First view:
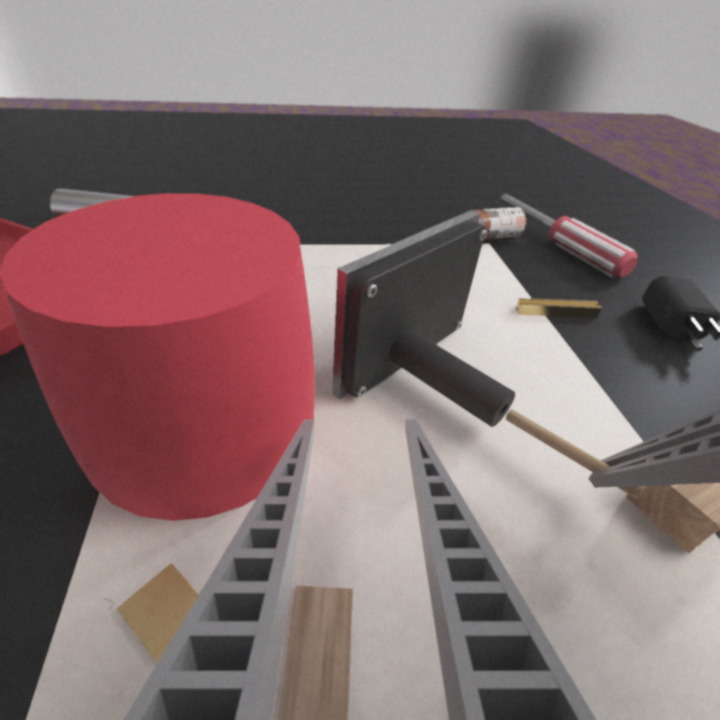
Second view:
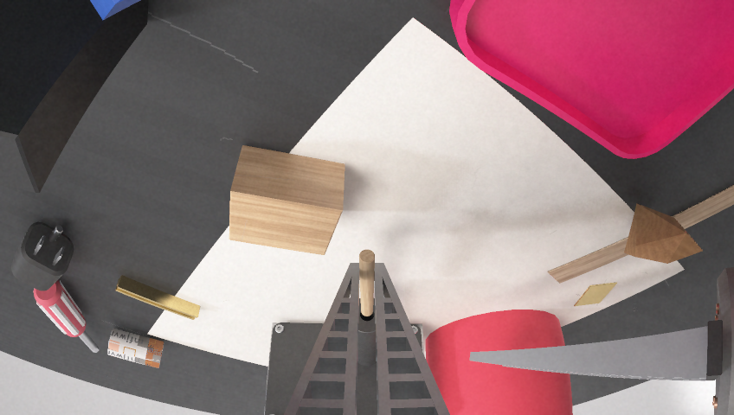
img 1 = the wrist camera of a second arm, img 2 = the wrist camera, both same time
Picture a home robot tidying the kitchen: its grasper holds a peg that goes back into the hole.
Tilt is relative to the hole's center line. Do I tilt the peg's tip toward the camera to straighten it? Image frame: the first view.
Yes.
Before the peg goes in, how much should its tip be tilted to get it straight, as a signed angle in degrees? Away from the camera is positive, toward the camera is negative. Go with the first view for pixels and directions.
-1.5°
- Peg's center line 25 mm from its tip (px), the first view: (557, 443)
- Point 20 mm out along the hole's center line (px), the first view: (541, 433)
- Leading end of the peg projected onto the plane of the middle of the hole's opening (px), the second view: (367, 313)
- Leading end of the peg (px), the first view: (508, 414)
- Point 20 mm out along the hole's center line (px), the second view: (367, 298)
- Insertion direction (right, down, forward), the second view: [0.00, 0.60, 0.80]
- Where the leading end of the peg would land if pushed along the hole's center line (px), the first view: (503, 411)
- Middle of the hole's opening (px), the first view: (503, 409)
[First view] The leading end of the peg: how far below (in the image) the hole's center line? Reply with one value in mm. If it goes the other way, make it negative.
+1
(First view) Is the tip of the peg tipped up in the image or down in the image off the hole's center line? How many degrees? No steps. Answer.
Down, 1.6°
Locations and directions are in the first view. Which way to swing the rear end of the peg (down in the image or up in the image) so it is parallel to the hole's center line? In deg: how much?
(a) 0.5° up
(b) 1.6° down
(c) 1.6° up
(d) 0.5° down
b
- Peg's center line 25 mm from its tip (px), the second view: (367, 292)
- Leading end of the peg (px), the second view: (367, 310)
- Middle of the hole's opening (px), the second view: (367, 314)
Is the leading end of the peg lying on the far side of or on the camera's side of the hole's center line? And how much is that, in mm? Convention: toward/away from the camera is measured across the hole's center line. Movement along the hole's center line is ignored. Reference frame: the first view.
Far side, 1 mm
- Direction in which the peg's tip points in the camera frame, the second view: [0.00, 0.57, 0.82]
